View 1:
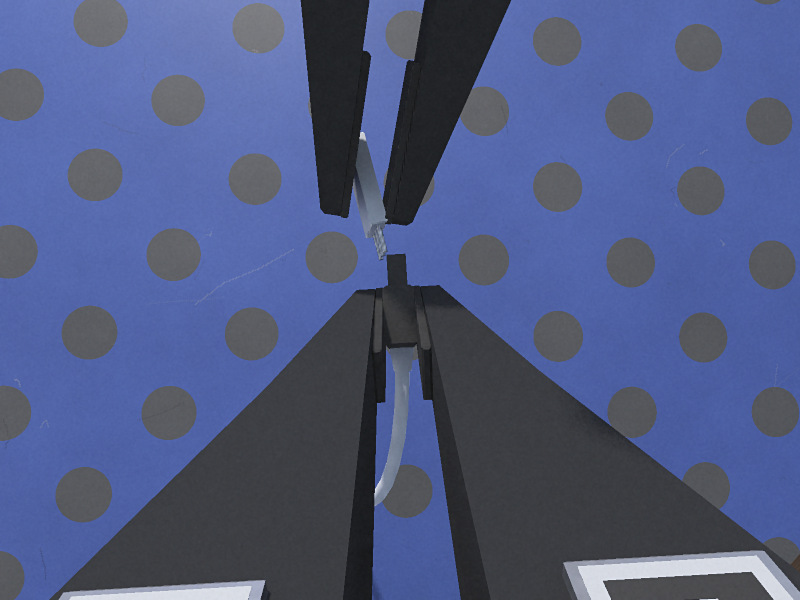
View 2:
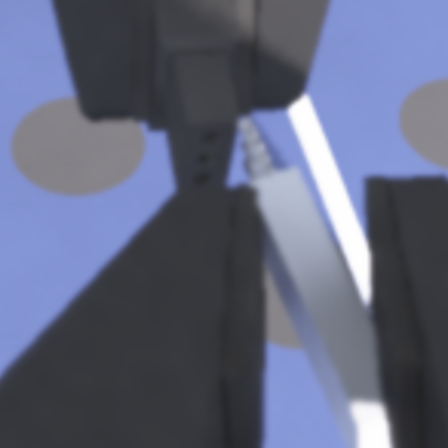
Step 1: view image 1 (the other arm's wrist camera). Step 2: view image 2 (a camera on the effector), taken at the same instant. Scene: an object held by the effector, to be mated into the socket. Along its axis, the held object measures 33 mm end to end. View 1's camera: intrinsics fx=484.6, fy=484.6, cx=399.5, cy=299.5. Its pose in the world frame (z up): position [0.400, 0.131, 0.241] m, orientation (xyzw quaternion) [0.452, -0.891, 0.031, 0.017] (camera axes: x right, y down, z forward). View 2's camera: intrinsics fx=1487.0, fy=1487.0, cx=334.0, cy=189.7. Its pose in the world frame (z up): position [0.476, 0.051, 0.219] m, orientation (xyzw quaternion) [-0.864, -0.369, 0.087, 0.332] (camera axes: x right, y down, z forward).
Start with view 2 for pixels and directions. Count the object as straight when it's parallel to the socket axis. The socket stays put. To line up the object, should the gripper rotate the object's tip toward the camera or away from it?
Rotate the tip 3° away from the camera.
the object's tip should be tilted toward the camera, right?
no
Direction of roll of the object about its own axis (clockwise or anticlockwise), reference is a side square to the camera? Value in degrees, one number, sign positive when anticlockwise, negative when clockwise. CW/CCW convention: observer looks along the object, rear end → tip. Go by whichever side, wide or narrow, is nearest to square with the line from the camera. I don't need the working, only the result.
-10
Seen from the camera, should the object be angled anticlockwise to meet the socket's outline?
No
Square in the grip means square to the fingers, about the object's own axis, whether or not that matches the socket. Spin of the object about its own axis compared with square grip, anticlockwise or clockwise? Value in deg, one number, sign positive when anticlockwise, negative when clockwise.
-1
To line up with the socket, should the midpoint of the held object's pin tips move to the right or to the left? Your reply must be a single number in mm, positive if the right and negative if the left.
-4
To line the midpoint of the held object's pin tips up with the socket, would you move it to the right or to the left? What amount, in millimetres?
4 mm left
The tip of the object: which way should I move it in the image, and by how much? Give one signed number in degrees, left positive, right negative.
-11°
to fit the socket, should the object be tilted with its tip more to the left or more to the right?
right
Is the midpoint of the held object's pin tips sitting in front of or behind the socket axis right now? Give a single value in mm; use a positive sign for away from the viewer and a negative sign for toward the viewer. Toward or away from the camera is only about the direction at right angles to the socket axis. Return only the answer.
-2
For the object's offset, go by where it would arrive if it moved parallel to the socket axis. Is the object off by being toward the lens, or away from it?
Toward the lens, 2 mm.
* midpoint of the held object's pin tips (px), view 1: x=383, y=255
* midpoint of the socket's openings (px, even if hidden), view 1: x=396, y=259
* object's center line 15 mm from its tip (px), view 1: x=369, y=203
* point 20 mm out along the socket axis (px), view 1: x=392, y=189
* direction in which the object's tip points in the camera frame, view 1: [0.25, 0.96, -0.15]
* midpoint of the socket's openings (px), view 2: x=207, y=159
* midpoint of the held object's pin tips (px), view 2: x=246, y=142
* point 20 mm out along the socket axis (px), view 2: x=242, y=343
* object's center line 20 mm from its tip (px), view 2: x=328, y=319
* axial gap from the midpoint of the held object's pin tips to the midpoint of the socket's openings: 0 mm
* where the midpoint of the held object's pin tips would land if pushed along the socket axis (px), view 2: x=245, y=138
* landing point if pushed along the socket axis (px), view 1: x=383, y=257
